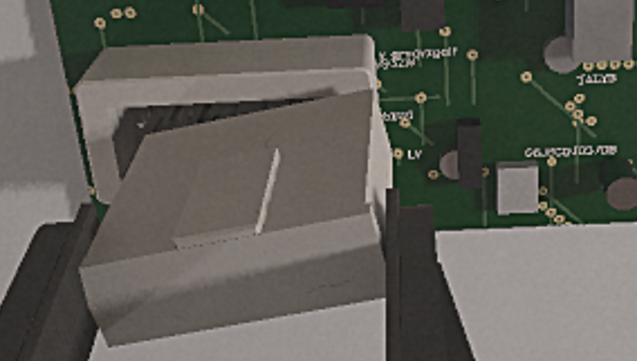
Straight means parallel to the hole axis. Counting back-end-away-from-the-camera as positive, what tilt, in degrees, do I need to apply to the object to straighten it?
-3 degrees

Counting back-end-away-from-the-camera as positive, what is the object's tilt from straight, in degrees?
3 degrees

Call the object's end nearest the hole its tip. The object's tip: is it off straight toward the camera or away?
Toward, by 3°.

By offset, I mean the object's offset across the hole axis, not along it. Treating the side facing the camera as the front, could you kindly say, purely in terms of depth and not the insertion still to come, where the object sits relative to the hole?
In front of it

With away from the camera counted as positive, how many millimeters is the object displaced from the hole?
-2.0 mm

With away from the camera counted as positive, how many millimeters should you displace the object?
2.0 mm

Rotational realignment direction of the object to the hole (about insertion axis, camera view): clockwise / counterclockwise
clockwise

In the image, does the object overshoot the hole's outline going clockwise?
No.

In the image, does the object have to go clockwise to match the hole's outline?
Yes.

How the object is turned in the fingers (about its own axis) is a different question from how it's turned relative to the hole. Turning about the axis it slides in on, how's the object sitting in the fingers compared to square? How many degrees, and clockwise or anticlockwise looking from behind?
10 degrees anticlockwise

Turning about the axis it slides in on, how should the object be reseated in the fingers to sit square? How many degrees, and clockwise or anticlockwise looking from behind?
10 degrees clockwise

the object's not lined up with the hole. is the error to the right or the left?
to the right
